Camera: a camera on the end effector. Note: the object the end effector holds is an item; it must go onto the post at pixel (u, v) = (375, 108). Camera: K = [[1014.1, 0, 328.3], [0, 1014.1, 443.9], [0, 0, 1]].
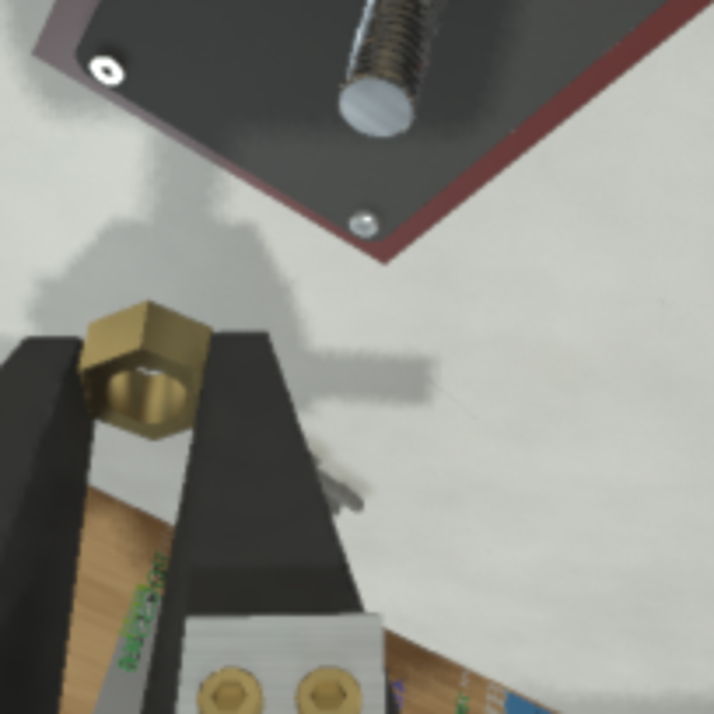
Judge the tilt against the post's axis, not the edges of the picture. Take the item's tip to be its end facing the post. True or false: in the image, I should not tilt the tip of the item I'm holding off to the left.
True
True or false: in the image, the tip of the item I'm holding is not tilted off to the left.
False
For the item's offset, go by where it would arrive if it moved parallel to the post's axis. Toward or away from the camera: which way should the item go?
Toward the camera
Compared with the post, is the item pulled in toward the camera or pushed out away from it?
Pushed out
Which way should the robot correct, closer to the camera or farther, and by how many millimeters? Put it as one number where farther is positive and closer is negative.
-26.7 mm
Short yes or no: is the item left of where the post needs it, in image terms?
Yes
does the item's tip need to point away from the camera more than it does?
no
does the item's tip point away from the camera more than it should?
yes
